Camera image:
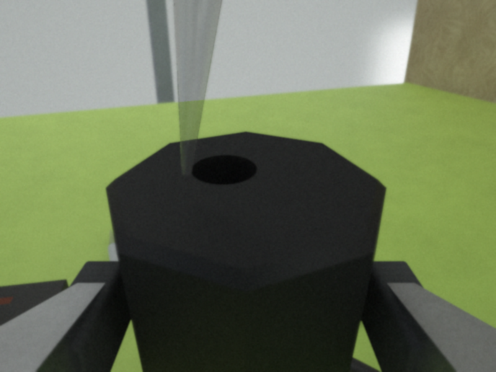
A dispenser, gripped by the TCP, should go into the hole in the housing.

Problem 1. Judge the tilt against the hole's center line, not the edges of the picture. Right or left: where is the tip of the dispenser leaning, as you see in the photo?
left

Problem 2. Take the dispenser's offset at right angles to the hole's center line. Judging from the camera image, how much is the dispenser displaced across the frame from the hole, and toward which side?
7.6 mm toward the left

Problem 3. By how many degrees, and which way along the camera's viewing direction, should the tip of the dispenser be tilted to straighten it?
6° away from the camera

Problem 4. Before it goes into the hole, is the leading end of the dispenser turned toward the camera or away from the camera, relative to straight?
toward

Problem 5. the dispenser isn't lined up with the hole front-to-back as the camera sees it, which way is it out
forward, toward the camera

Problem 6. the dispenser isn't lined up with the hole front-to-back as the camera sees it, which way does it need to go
back, away from the camera

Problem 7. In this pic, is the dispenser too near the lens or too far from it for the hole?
Too near
